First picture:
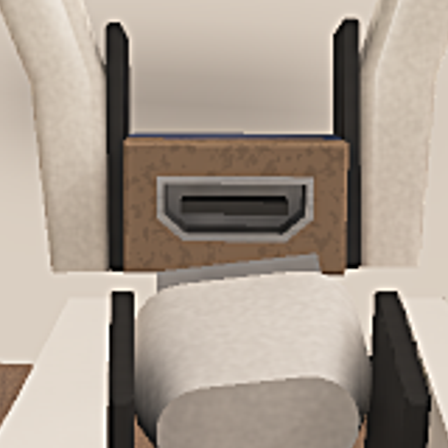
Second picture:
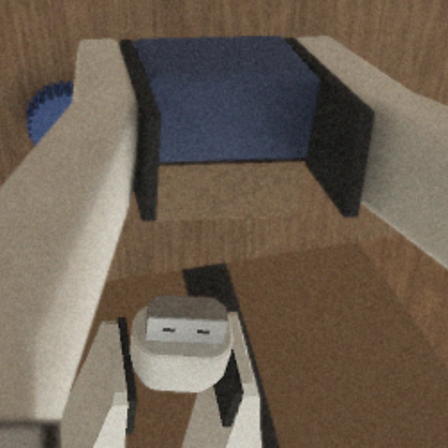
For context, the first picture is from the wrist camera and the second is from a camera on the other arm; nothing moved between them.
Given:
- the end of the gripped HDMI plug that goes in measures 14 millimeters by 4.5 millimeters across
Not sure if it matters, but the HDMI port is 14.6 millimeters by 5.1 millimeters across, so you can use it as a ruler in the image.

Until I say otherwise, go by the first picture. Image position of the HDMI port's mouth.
(234, 209)

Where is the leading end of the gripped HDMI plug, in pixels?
(238, 284)

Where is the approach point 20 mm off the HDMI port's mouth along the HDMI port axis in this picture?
(237, 227)

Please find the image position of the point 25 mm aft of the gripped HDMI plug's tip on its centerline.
(256, 421)

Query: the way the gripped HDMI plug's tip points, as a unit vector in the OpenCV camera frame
[0.00, -0.46, 0.89]

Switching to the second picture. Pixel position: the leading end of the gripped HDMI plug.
(187, 307)

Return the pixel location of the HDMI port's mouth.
(207, 191)

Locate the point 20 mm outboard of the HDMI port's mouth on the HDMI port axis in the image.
(196, 289)

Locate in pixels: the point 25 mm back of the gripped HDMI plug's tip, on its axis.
(175, 367)

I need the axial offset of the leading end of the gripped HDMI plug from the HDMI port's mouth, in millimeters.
28.5 mm

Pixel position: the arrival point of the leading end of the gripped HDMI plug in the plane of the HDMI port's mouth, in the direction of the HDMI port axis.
(200, 175)

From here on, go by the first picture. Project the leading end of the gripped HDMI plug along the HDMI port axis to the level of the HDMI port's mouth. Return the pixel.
(235, 250)

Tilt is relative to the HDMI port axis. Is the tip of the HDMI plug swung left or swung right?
It's swung left.

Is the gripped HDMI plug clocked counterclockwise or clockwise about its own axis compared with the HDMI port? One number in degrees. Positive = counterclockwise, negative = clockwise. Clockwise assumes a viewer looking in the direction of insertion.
7

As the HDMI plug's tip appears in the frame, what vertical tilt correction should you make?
Tip tilted down

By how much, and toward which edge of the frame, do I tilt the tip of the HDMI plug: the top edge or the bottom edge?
17° toward the bottom edge

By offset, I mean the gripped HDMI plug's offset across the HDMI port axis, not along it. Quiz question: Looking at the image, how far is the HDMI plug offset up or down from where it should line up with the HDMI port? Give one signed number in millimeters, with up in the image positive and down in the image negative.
-4.3 mm

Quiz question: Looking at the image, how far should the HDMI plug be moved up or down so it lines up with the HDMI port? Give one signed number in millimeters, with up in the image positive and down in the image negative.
+4.3 mm

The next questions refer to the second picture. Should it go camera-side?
Yes.

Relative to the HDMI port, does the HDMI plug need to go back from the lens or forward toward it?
Forward toward the lens, 4.1 mm.
